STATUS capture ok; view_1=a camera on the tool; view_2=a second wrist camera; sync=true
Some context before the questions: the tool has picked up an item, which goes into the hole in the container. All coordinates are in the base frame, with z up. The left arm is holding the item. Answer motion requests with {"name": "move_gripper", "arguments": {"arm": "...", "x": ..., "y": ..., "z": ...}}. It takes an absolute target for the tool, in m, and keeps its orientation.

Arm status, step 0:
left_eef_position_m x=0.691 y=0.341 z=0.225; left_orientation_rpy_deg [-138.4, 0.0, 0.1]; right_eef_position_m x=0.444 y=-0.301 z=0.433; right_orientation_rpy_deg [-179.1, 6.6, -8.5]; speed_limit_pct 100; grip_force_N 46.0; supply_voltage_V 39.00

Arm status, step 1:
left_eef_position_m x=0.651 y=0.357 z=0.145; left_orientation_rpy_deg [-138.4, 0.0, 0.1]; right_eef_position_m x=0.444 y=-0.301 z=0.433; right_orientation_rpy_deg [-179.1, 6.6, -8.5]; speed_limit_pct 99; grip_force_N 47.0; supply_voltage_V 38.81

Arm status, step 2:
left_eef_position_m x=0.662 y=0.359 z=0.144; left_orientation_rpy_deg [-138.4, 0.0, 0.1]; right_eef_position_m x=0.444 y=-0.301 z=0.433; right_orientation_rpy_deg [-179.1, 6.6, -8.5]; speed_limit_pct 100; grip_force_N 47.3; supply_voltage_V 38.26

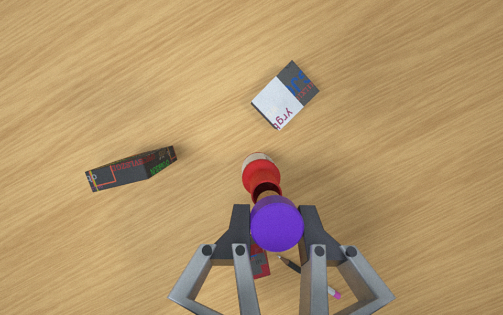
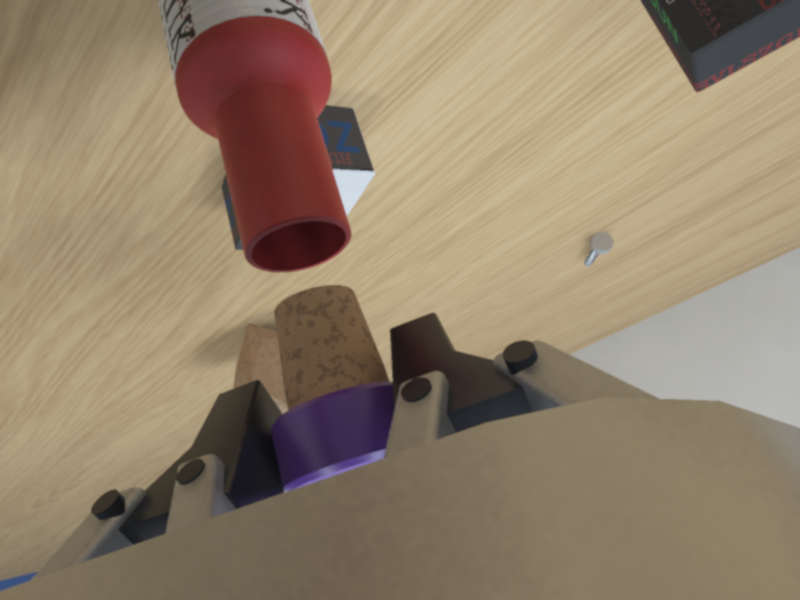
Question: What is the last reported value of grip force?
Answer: 47.3 N
